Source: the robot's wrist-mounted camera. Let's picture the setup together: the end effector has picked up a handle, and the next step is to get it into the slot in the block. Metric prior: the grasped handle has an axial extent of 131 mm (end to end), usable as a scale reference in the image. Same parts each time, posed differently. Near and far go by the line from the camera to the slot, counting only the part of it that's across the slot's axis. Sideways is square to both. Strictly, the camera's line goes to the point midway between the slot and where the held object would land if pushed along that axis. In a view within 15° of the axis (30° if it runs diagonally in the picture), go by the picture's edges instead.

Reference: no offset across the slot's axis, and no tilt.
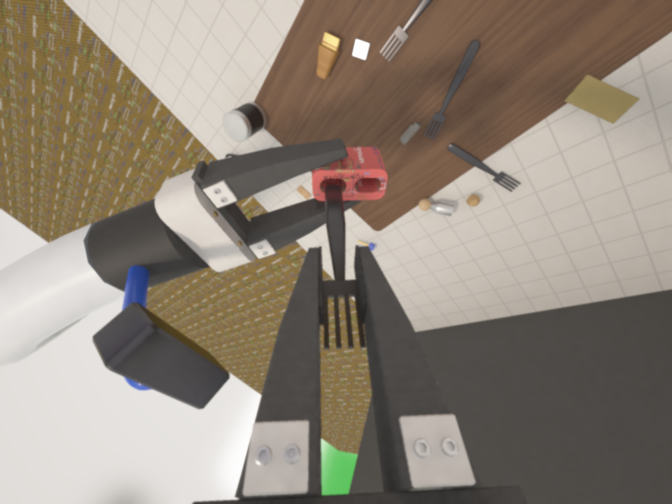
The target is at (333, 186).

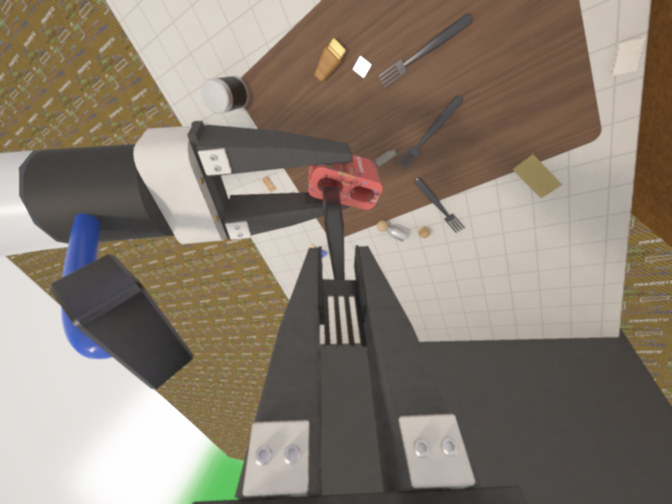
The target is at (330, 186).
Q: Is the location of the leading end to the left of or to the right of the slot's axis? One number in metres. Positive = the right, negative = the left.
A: 0.0001
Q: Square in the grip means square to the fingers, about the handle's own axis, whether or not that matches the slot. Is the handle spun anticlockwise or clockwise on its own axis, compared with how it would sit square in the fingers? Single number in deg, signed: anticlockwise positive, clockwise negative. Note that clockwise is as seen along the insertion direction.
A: -6
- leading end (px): (330, 188)
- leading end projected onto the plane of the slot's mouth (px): (330, 186)

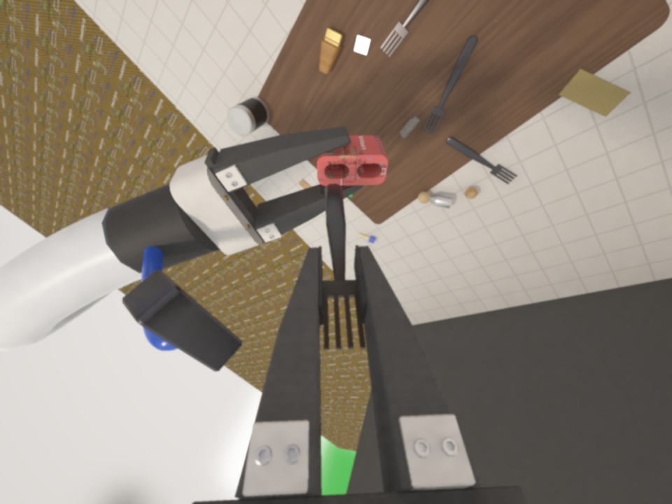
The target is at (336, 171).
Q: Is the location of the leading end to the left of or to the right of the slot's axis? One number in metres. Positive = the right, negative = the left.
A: -0.0036
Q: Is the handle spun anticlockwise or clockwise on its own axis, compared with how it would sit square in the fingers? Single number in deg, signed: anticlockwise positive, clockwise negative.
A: 0
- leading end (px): (333, 185)
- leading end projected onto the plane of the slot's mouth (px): (332, 171)

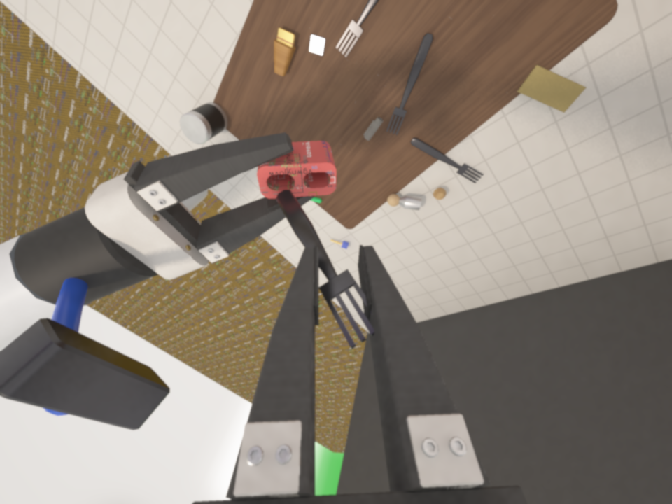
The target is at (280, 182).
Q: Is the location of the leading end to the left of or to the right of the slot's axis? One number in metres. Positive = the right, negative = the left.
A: 0.0013
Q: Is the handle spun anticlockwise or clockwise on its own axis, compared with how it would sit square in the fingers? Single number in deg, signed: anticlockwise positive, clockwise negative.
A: 22
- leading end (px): (282, 193)
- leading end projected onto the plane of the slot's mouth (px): (282, 192)

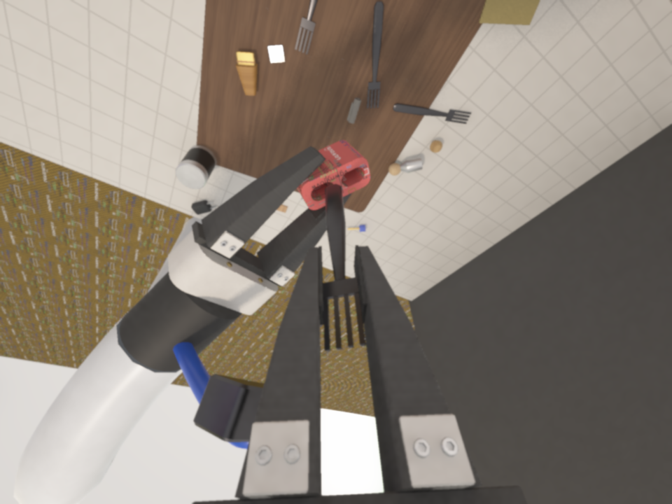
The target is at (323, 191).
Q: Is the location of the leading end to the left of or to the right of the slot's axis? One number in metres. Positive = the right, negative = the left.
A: 0.0087
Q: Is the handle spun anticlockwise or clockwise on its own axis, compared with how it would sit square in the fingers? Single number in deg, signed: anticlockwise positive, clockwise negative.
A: 13
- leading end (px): (333, 186)
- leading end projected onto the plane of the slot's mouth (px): (330, 183)

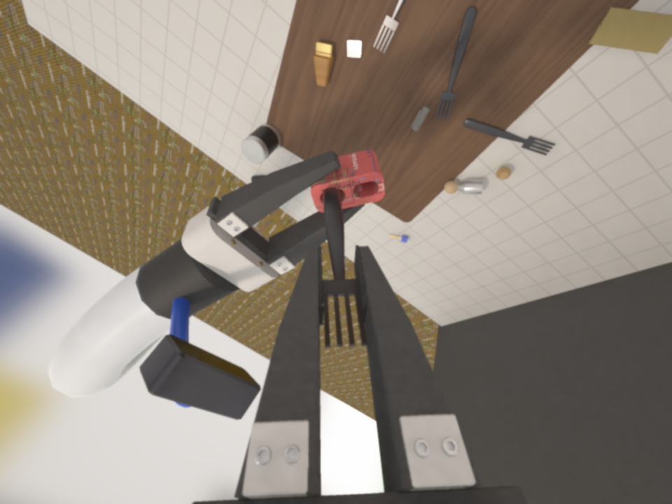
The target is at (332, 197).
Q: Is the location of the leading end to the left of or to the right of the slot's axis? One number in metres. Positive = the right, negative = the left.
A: -0.0010
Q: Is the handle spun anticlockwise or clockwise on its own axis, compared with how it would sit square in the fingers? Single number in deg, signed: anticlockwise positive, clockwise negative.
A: 0
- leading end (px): (330, 189)
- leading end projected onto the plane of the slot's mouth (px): (330, 188)

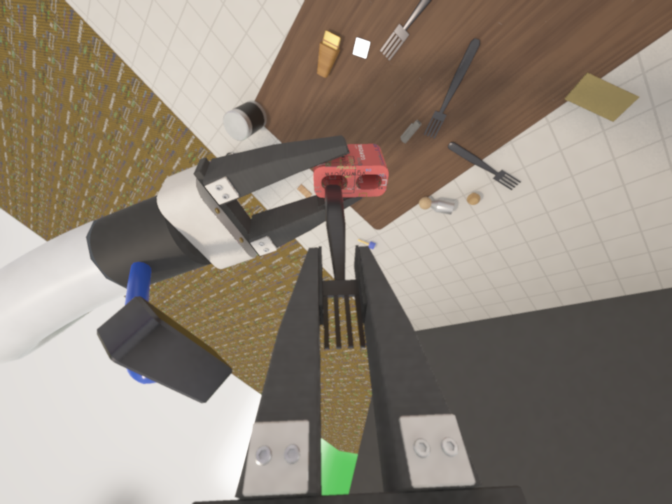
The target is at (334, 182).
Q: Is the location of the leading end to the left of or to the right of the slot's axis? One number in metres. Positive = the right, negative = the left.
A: -0.0013
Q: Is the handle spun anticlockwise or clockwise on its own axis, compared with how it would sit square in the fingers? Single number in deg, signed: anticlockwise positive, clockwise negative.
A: 0
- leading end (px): (333, 186)
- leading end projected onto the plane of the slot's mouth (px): (332, 184)

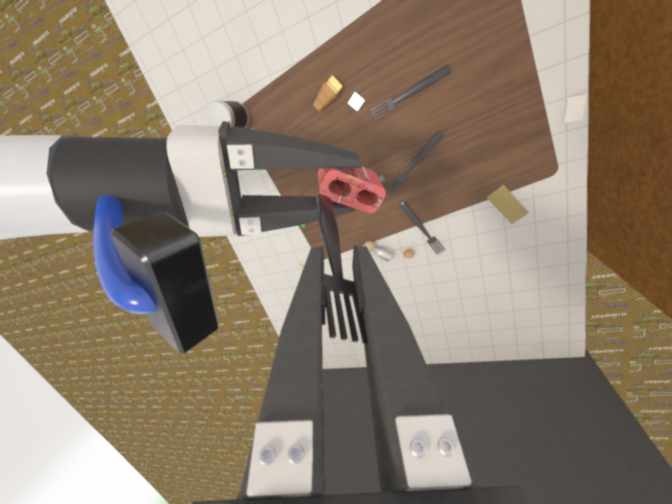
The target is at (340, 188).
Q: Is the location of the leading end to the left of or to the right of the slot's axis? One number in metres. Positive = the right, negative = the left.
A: -0.0150
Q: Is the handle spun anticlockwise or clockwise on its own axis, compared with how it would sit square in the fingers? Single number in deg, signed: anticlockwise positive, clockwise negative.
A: -25
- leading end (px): (323, 196)
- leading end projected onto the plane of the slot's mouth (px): (321, 184)
